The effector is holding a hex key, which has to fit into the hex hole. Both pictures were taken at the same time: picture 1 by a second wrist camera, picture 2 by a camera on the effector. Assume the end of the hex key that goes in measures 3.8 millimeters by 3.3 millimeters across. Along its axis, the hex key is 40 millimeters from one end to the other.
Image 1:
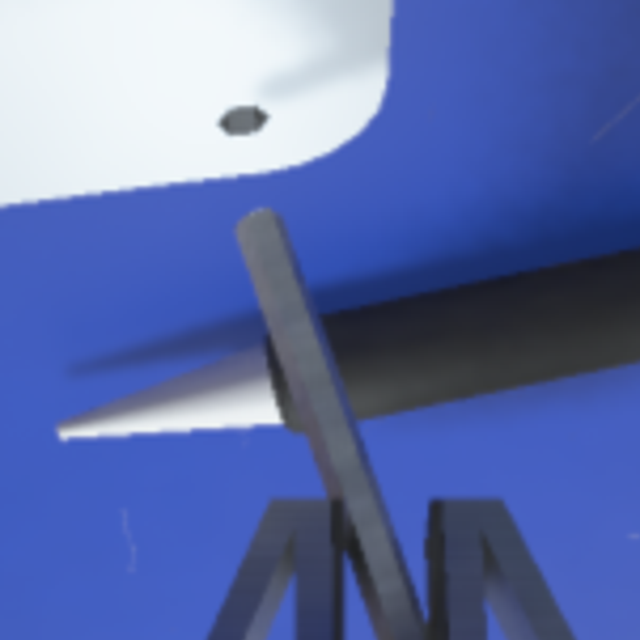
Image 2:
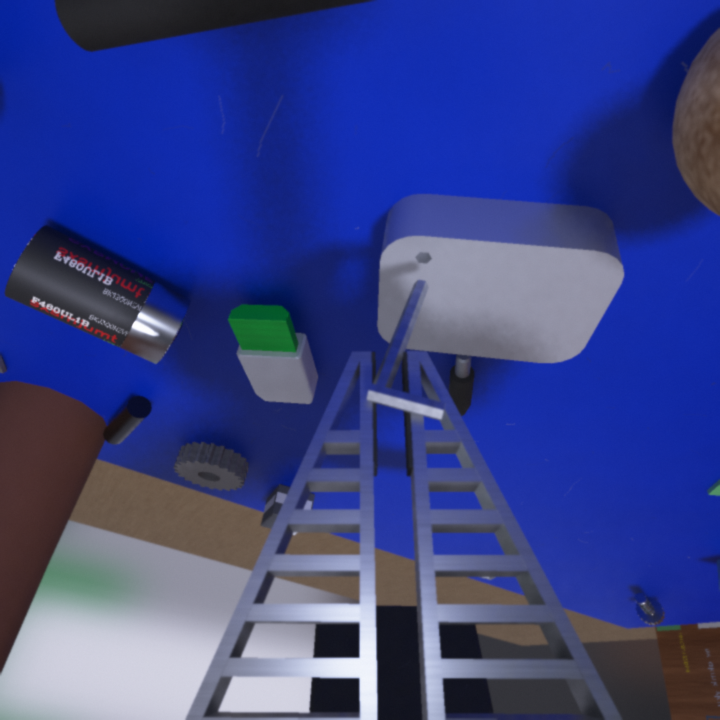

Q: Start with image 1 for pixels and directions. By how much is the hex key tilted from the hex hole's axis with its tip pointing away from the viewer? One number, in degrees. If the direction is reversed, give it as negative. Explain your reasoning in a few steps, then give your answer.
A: If it were straight, the hex key would be seen about 56° from end-on
It's seen about 65° from end-on
Its tail end leans 65 - 56 = 9° away from the viewer, so its tip points toward the viewer
=> -9
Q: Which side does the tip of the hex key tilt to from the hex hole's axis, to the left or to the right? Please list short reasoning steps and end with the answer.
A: Tip at (256, 219)
30 mm back along its center line: (386, 587)
If it were straight, that would be at (313, 585)
The difference has a component of 73.6 px to the right
At about 14.48 px/mm, that's 73.6 / 14.48 = 5.1 mm
Its tail end leans asin(5.1 / 30) = 10° that way, so its tip points to the left
=> left
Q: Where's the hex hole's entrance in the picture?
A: (243, 120)
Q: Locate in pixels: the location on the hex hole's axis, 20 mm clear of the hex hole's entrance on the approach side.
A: (276, 336)
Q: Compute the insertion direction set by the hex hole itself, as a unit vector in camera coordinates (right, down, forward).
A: [-0.13, -0.90, 0.40]
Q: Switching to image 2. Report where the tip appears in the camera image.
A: (421, 284)
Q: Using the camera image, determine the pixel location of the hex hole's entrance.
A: (423, 257)
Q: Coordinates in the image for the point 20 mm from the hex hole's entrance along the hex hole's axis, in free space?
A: (418, 315)
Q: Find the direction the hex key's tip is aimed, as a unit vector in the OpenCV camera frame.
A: [0.32, -0.67, 0.67]
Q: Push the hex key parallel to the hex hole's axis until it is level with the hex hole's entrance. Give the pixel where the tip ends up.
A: (424, 258)
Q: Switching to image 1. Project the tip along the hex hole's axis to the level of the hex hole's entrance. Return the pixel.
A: (241, 119)
